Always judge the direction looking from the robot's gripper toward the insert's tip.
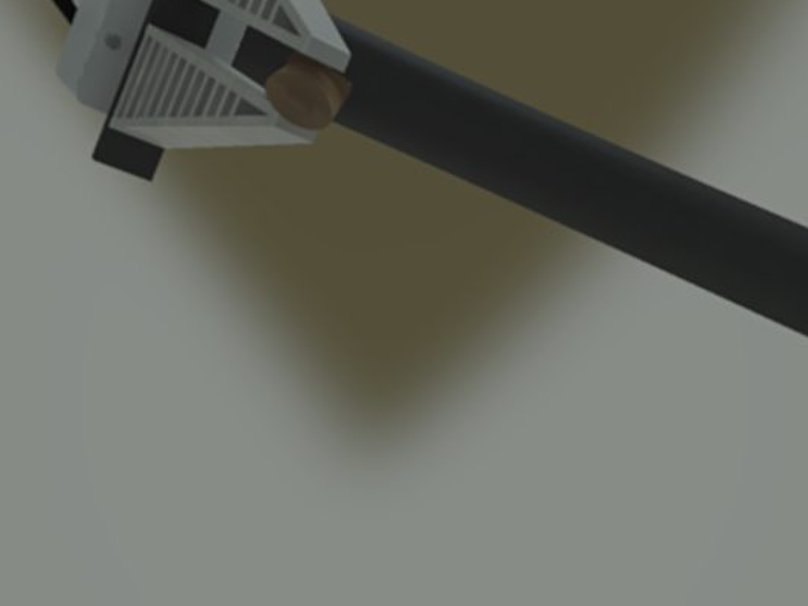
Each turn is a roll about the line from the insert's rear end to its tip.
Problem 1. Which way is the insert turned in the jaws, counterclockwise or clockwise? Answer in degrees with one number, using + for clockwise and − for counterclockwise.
-10
